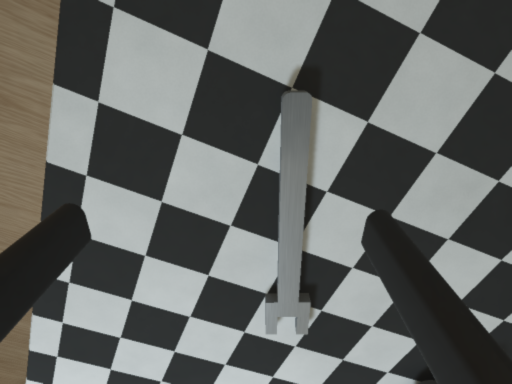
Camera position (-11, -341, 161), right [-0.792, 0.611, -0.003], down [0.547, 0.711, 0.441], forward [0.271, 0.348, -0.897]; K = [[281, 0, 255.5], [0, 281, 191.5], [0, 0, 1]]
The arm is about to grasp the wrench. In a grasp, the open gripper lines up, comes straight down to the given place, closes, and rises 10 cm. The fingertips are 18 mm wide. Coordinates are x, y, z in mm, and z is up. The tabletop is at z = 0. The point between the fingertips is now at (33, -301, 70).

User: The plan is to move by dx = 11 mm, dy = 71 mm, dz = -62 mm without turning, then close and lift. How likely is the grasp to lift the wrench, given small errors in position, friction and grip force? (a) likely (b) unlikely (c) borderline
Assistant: c
